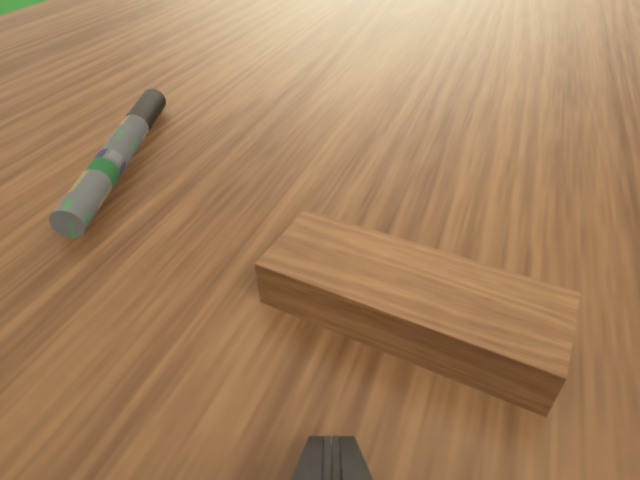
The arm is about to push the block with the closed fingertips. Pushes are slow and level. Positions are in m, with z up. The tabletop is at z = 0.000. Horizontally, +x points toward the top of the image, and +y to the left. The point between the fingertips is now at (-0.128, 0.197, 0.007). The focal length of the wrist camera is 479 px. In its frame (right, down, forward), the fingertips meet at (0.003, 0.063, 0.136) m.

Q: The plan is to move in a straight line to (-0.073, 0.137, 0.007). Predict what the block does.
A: It slides, and turns counterclockwise by about 30° (seen from above).
